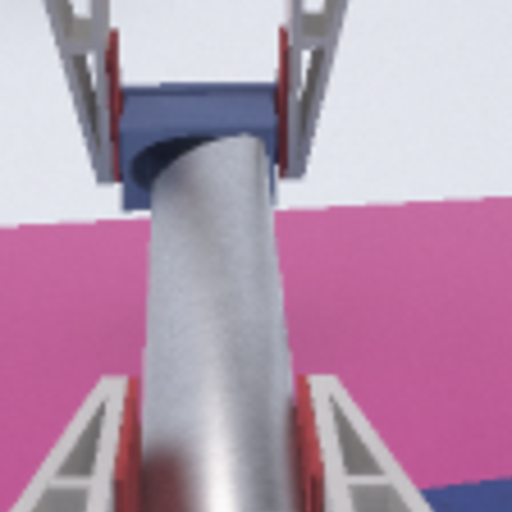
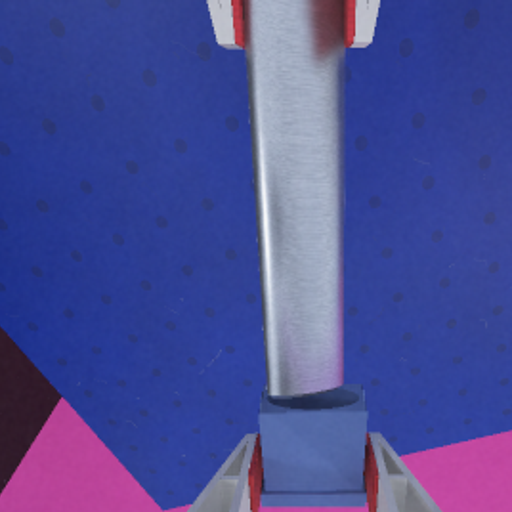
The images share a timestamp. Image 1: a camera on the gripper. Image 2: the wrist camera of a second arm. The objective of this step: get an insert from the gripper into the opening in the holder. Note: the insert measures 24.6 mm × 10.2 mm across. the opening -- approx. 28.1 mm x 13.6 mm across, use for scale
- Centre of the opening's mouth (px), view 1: (198,169)
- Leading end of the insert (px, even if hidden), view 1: (207,166)
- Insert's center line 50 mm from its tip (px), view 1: (212,307)
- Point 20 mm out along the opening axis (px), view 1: (197,197)
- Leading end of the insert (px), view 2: (306,391)
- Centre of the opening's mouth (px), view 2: (312,397)
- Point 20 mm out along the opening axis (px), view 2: (312,335)
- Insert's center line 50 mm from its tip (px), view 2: (301,202)
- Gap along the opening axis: 2.7 mm
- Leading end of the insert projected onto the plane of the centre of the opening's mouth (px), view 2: (306,399)
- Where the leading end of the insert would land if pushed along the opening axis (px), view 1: (207,163)

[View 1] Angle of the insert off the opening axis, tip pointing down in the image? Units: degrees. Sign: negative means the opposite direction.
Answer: -12

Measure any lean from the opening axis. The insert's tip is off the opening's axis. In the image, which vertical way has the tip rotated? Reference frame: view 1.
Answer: Up

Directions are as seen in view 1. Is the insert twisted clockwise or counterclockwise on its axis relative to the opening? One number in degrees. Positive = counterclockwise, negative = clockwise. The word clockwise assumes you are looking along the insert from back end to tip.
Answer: 26

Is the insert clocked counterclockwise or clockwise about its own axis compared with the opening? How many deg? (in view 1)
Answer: Counterclockwise, 26 degrees

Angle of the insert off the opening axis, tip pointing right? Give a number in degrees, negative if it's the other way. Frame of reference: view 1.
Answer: -1

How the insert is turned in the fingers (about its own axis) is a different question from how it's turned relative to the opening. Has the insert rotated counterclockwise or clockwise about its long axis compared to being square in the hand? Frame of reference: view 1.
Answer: Counterclockwise

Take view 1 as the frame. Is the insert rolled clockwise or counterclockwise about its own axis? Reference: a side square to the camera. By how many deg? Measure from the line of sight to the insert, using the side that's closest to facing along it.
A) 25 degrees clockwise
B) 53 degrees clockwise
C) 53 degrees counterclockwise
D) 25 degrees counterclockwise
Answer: D

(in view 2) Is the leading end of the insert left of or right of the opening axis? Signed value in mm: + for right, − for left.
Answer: -1.9

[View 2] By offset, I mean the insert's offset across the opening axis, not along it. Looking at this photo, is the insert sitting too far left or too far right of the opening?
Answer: It's sitting too far left.
